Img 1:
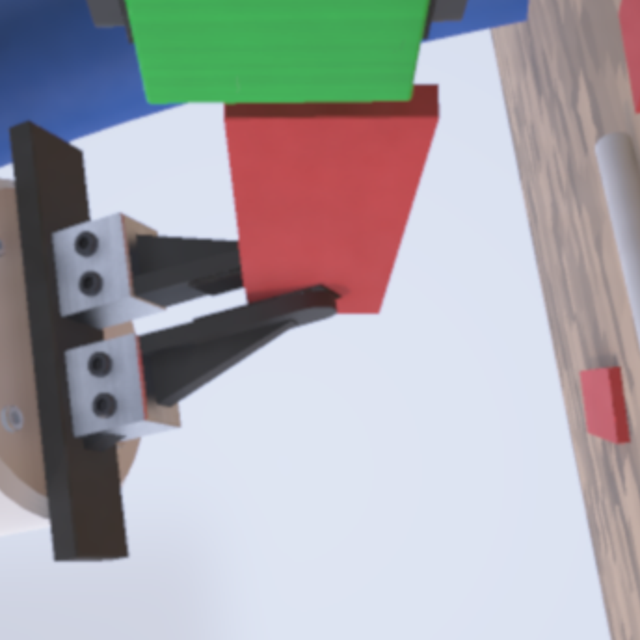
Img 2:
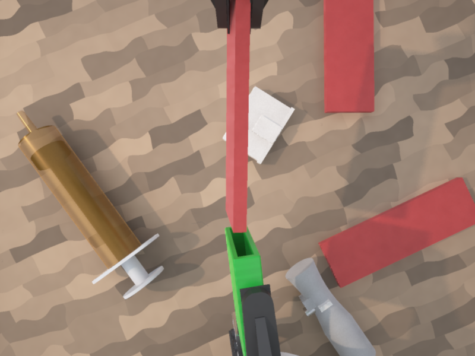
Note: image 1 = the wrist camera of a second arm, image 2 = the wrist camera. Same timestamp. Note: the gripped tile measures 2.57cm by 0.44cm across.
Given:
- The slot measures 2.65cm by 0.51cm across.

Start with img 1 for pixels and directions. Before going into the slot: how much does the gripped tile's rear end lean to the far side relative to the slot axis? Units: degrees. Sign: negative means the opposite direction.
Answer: +7

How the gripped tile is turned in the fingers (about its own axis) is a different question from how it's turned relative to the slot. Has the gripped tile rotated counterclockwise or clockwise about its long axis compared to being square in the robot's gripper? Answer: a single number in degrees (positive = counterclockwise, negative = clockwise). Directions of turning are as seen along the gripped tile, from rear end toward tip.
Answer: +7

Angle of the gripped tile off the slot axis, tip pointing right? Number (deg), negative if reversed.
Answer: 0
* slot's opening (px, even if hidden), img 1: (278, 71)
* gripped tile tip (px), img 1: (331, 100)
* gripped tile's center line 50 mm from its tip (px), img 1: (318, 243)
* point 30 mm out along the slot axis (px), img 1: (280, 201)
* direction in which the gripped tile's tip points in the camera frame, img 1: [-0.01, -0.14, -0.99]
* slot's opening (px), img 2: (240, 239)
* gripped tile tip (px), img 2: (235, 220)
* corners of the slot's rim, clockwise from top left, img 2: (229, 228), (242, 226), (254, 254), (237, 256)
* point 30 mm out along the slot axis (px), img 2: (230, 154)
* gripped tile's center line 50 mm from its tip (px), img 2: (236, 76)
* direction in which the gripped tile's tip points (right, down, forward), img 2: [-0.01, 0.98, 0.17]
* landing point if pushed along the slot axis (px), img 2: (236, 233)
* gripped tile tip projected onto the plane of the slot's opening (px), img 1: (333, 74)

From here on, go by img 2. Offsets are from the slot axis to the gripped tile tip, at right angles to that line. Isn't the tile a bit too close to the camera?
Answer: No
